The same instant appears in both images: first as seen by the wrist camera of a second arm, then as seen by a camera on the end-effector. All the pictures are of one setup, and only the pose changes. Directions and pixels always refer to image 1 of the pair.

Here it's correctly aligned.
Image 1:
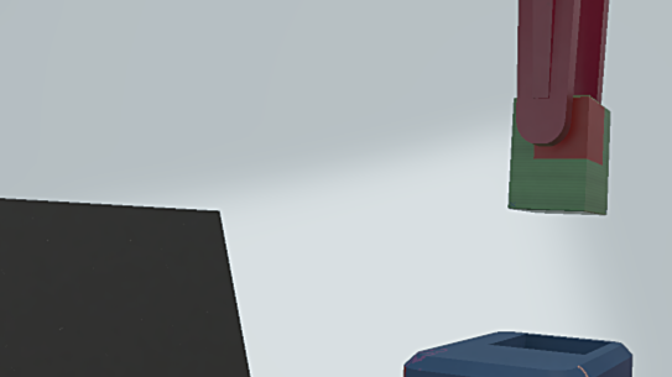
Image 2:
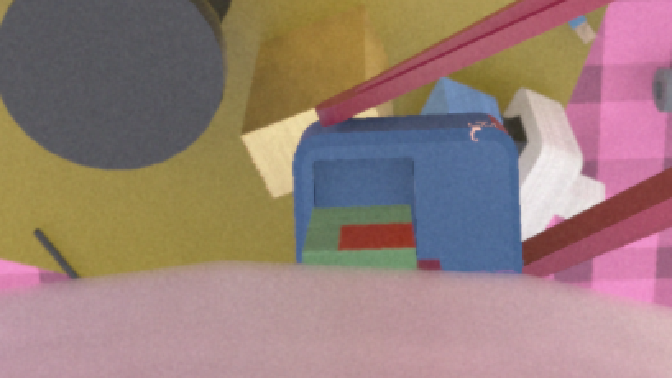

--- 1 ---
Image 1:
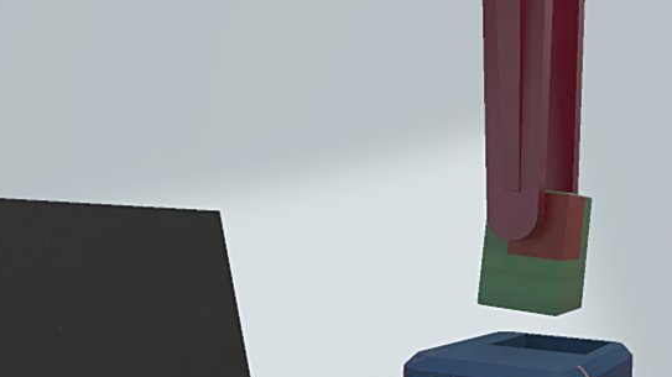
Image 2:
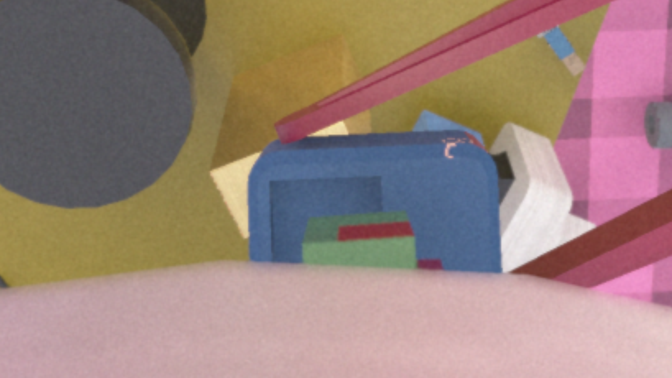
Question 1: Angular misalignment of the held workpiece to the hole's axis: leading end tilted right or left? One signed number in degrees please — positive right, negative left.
-3

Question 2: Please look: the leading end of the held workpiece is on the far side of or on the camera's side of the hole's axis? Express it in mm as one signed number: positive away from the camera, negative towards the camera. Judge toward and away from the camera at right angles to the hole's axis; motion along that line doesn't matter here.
-4

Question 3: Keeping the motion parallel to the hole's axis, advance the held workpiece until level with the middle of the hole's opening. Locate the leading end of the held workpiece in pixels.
(529, 345)
